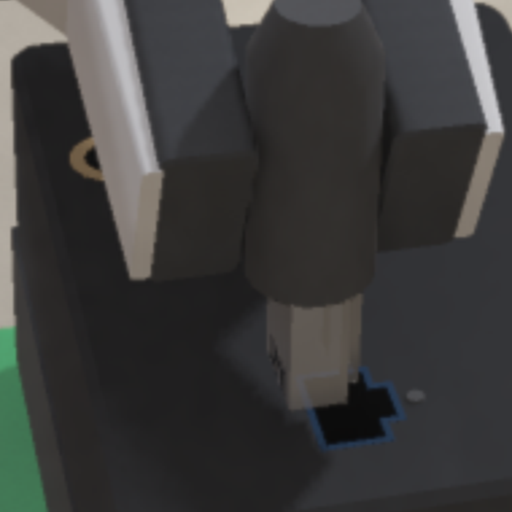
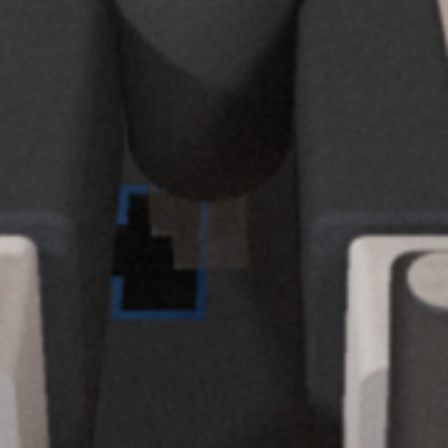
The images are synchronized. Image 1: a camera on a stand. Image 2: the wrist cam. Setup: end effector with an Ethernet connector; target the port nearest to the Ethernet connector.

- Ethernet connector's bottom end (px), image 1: (306, 376)
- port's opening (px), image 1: (344, 408)
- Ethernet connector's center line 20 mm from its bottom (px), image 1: (310, 233)
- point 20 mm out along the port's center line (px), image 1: (350, 269)
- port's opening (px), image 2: (161, 250)
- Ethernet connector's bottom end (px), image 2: (212, 211)
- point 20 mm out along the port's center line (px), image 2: (153, 143)
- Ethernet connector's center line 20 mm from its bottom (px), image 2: (208, 96)
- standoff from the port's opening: 6 mm
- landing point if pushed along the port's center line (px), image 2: (213, 243)
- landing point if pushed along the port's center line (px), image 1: (304, 418)
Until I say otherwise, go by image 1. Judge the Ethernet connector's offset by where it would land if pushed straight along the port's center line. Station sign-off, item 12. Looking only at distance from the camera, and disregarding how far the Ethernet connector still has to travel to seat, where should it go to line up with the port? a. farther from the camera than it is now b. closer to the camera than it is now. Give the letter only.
a
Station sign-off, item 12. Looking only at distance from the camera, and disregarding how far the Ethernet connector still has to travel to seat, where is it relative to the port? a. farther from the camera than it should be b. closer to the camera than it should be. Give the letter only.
b
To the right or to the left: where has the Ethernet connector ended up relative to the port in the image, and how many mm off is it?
To the left, 5 mm
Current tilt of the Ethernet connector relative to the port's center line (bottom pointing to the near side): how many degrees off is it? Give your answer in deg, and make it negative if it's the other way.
0
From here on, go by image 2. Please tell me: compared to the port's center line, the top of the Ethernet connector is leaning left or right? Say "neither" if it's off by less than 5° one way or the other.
neither
